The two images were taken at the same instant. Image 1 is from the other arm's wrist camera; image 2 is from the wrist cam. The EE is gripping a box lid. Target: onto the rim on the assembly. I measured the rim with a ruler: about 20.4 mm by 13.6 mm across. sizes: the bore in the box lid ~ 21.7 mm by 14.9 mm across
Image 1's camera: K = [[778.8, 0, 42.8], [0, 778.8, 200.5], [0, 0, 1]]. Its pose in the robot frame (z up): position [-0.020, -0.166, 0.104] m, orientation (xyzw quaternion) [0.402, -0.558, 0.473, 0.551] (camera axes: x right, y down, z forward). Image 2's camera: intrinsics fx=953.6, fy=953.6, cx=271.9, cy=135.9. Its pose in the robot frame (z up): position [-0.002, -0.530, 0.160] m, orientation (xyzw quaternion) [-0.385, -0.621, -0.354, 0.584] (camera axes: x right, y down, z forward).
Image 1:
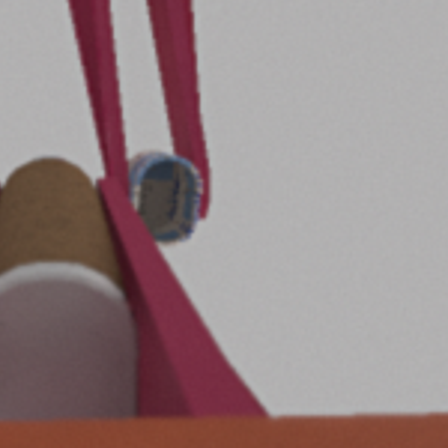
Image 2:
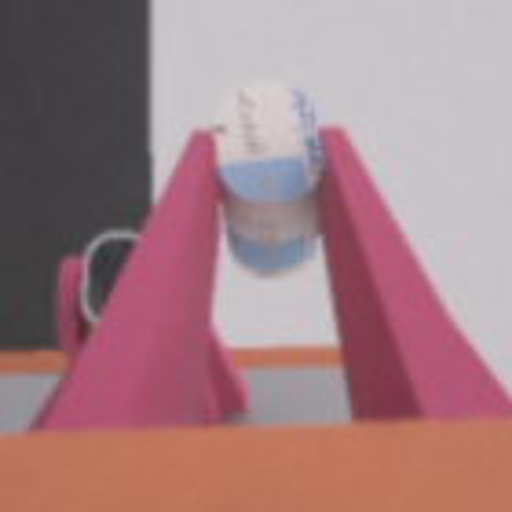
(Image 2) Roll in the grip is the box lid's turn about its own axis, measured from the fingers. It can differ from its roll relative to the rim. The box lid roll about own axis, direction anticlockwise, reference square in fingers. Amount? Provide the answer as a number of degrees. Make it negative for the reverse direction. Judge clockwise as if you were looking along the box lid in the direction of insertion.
+6
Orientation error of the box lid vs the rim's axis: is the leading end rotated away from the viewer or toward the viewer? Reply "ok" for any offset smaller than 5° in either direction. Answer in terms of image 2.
Toward
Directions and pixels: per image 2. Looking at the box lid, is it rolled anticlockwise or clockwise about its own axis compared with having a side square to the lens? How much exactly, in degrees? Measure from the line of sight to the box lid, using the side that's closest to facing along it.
Anticlockwise, 6°
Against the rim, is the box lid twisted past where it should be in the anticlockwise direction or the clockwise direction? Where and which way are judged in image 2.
anticlockwise
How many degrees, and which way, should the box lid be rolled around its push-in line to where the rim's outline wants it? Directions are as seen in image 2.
6° clockwise.
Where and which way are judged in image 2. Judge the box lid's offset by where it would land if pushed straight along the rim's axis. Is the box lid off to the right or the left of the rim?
It's off to the right.
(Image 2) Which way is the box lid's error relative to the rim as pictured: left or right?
Right
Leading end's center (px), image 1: [167, 201]
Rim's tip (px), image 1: [48, 197]
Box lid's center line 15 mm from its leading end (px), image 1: [157, 195]
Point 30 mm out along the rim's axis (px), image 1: [48, 172]
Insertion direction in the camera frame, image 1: [0.00, 0.24, -0.97]
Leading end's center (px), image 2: [270, 221]
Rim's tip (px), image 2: [117, 279]
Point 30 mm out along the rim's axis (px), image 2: [93, 223]
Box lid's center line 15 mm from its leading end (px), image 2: [268, 180]
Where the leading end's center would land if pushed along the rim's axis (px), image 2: [269, 249]
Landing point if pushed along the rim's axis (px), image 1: [177, 217]
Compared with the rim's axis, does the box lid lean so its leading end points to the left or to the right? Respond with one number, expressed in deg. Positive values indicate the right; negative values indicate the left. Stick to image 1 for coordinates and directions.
+1
